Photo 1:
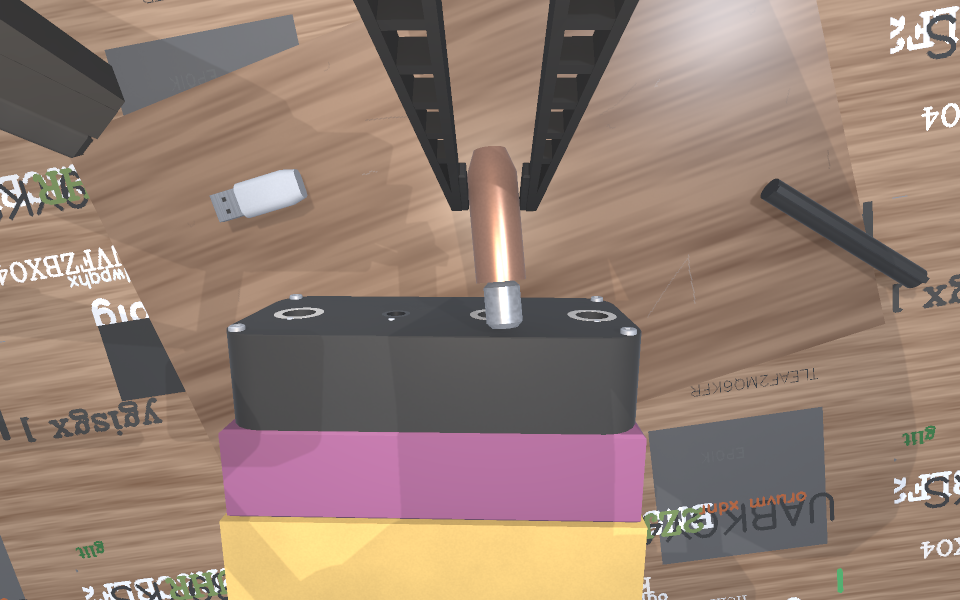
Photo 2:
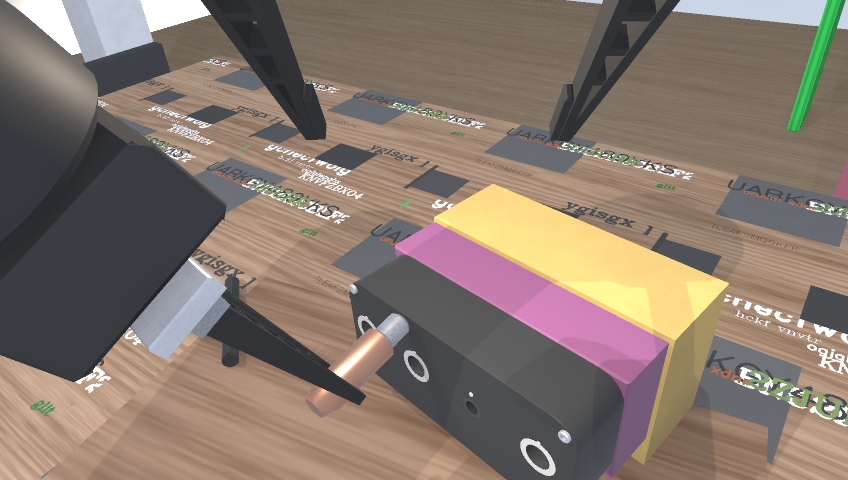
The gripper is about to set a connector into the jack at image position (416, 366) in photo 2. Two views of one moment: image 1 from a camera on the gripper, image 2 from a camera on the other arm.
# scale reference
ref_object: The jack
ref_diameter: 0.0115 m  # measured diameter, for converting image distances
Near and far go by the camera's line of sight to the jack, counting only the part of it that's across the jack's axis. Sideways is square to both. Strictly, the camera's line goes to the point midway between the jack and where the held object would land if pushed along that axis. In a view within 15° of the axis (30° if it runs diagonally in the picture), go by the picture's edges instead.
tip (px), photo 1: (505, 327)
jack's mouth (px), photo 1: (493, 314)
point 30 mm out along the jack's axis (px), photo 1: (494, 230)
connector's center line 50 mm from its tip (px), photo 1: (490, 160)
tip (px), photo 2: (402, 320)
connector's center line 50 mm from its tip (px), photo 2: (319, 402)
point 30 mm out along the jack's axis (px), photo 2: (366, 403)
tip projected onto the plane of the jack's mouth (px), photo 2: (406, 317)
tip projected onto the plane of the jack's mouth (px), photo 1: (505, 336)
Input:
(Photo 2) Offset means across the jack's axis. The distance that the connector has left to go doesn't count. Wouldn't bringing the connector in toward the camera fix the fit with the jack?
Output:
No
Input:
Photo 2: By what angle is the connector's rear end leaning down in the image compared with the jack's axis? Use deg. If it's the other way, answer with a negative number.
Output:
10
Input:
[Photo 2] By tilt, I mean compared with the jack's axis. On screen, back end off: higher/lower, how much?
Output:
Lower, 10°
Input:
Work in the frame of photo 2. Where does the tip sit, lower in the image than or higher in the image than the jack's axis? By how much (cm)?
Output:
higher, 2.0 cm
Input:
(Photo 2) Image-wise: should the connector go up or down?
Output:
Down
